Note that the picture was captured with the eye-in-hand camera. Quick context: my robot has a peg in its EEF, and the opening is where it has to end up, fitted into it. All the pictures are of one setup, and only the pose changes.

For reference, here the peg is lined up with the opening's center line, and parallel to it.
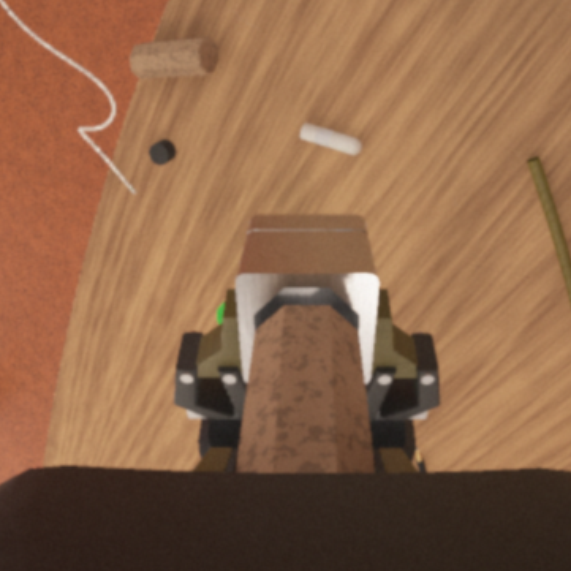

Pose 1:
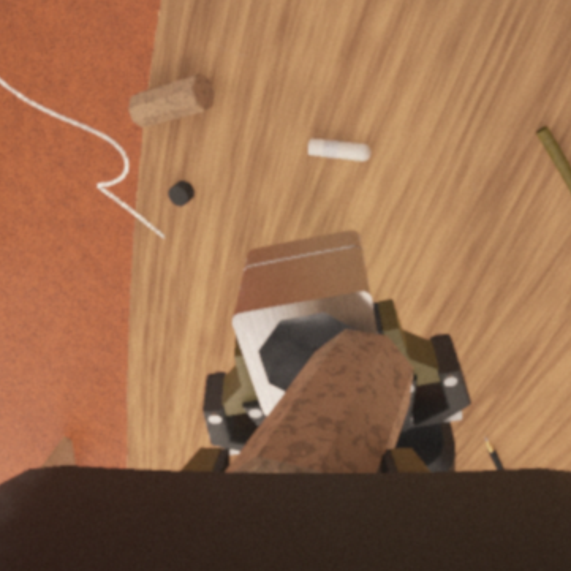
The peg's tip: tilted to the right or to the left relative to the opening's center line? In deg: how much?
Right, 17 degrees
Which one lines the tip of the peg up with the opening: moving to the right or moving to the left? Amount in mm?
Left, 14.3 mm
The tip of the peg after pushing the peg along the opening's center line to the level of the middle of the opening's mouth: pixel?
[362, 365]
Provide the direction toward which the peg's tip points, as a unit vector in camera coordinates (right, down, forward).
[0.32, -0.41, 0.85]
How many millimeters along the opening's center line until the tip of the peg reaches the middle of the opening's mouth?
5.1 mm

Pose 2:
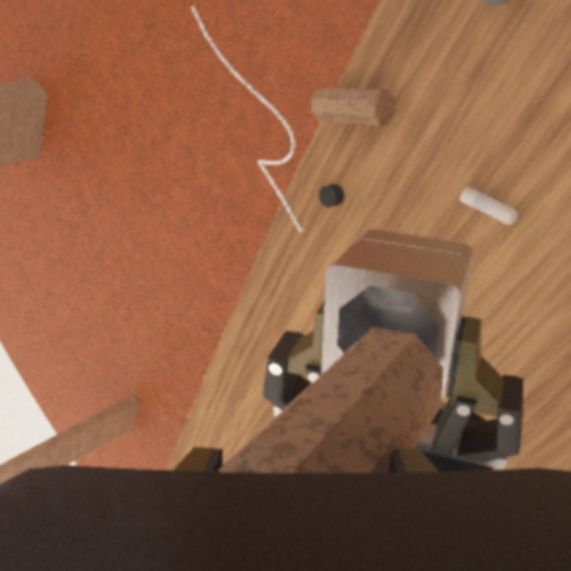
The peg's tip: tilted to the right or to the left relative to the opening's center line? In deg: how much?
Right, 8 degrees
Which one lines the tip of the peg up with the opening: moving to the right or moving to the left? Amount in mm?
Left, 7.5 mm
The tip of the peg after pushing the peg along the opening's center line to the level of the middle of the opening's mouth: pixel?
[404, 356]
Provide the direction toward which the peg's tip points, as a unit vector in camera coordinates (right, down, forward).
[0.50, -0.42, 0.76]
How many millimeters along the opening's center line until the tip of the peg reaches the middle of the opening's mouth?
11.7 mm

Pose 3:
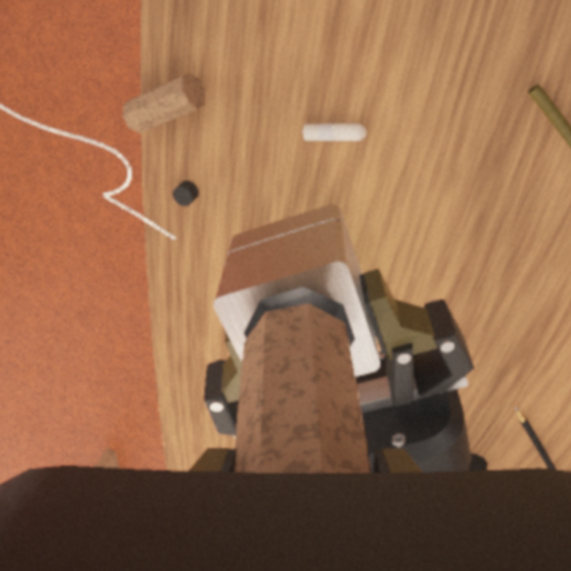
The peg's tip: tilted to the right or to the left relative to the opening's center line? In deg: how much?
Left, 3 degrees
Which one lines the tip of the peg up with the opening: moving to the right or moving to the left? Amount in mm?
Right, 0.2 mm
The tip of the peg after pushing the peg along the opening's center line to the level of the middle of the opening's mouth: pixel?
[298, 335]
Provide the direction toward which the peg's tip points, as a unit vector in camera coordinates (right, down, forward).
[-0.03, -0.59, 0.80]
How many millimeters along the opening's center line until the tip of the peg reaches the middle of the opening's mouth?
5.8 mm

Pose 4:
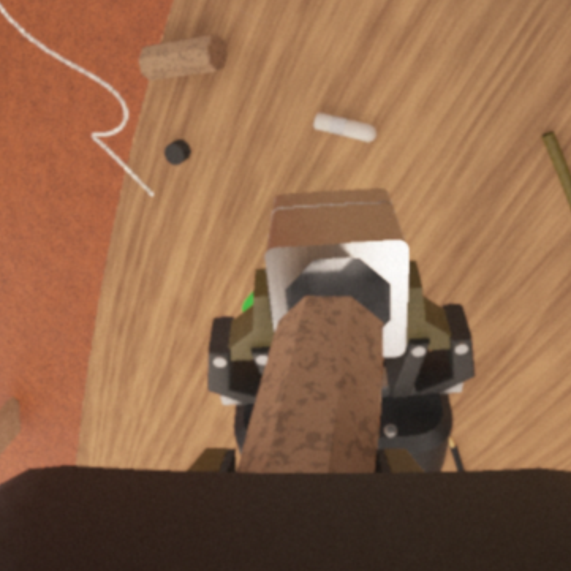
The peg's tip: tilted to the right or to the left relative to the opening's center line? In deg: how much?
Right, 8 degrees
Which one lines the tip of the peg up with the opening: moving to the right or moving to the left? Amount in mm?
Right, 2.6 mm
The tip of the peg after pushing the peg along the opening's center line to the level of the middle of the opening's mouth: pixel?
[330, 313]
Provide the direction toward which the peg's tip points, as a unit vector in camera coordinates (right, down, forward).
[0.14, -0.67, 0.73]
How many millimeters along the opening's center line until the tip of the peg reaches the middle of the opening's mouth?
11.1 mm

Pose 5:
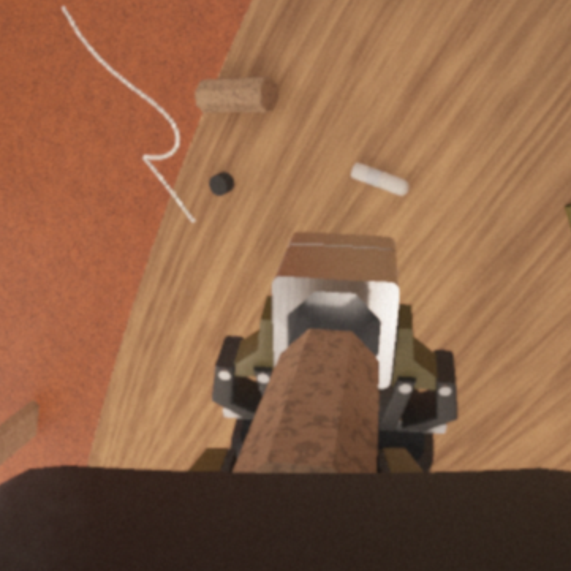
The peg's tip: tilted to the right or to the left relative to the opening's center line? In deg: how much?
Right, 1 degree
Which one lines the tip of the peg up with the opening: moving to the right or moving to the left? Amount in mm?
Left, 0.5 mm
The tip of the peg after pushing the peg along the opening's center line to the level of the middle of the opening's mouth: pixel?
[334, 336]
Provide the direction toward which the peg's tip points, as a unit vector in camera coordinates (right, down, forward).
[0.13, -0.42, 0.90]
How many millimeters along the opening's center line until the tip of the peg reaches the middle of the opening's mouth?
21.9 mm

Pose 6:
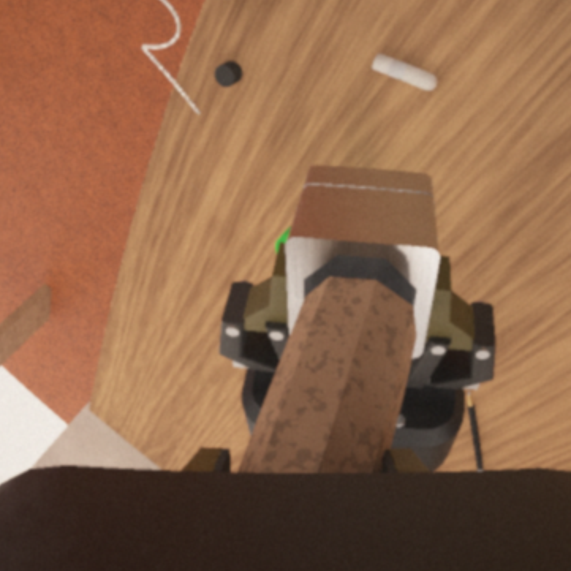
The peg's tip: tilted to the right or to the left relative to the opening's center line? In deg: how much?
Right, 9 degrees
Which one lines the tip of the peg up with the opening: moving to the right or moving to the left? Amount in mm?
Left, 1.1 mm
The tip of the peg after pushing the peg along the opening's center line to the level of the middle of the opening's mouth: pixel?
[363, 295]
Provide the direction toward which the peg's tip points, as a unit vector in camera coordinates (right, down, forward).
[0.29, -0.80, 0.53]
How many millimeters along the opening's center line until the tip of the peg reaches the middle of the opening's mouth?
7.6 mm
